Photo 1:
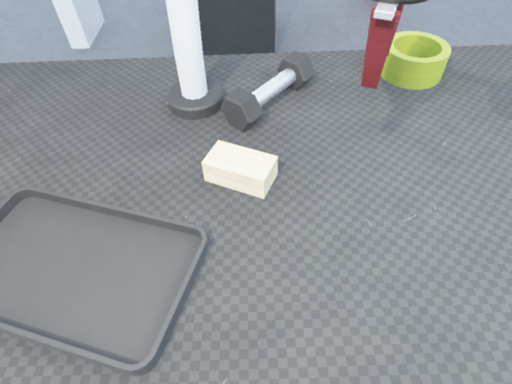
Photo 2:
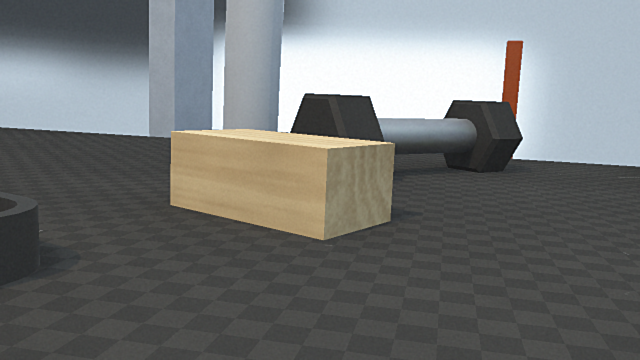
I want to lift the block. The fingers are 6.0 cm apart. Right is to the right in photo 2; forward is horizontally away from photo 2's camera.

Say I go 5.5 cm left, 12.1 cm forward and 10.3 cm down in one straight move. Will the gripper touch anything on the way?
No.
